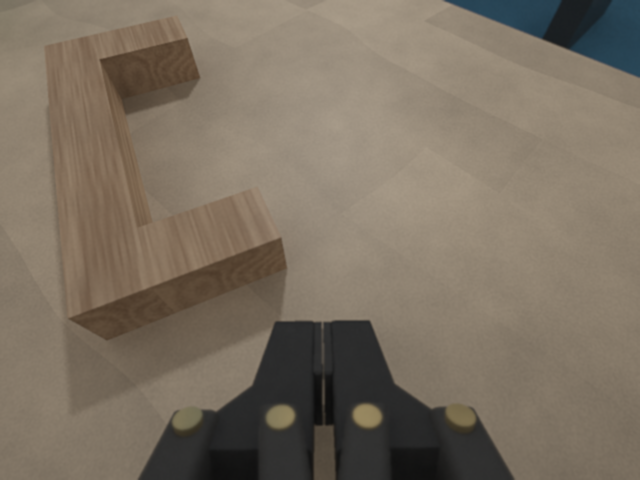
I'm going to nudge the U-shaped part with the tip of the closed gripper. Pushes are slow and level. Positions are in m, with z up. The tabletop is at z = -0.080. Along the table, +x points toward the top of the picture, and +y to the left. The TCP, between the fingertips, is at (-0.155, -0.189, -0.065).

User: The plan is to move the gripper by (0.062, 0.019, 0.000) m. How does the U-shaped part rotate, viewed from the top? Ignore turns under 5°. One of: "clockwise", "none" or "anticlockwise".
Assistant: anticlockwise

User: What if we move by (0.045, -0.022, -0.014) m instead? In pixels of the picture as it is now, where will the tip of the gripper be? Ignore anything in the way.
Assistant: (384, 226)
